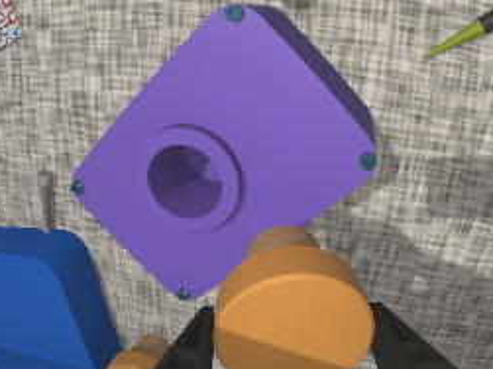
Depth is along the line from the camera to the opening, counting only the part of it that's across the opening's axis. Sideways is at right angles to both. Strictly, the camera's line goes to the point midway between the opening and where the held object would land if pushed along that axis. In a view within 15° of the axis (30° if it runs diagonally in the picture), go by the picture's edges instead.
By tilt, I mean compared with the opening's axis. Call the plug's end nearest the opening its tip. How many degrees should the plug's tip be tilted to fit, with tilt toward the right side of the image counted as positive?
12°
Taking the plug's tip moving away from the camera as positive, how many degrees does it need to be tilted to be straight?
-8°
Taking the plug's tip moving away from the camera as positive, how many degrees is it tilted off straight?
8°
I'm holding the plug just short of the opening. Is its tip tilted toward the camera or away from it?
Away from the camera.
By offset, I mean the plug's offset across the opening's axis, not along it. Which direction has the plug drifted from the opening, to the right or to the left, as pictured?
It has drifted to the right.
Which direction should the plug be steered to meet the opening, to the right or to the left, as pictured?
It should be steered to the left.
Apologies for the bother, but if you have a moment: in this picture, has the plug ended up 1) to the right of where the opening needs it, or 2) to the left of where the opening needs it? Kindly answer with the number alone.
1
